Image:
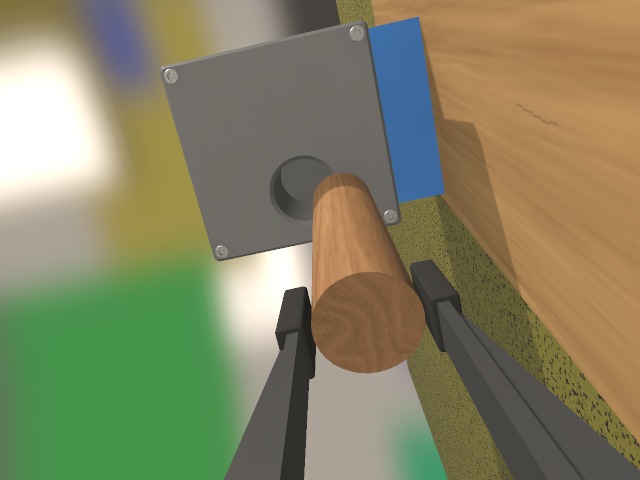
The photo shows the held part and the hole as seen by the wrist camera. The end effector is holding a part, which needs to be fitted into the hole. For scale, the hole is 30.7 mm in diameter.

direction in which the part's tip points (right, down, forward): [-0.02, -0.33, 0.94]
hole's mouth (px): (304, 191)
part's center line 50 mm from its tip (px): (349, 234)
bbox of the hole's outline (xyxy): [273, 159, 336, 221]
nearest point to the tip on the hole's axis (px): (304, 192)

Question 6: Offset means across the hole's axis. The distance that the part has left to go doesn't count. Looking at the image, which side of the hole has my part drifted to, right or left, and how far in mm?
Right, 18.1 mm

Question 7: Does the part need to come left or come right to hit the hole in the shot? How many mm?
Left, 18.1 mm

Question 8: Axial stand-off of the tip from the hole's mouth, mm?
Hard to tell from nearly end-on: probably 0 to 18 mm. A side view would help.
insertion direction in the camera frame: [-0.01, -0.28, 0.96]
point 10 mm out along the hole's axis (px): (304, 194)

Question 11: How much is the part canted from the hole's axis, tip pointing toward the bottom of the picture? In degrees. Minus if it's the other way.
-3

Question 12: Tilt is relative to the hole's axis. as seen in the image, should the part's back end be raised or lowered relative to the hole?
it should be raised.
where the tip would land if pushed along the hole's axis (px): (341, 200)
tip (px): (342, 201)

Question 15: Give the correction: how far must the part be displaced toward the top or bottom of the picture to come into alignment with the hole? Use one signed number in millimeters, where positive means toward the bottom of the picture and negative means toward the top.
-4.7 mm

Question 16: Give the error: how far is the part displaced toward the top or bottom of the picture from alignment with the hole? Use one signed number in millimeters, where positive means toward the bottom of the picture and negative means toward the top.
+4.7 mm
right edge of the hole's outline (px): (336, 191)
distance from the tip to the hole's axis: 18.7 mm
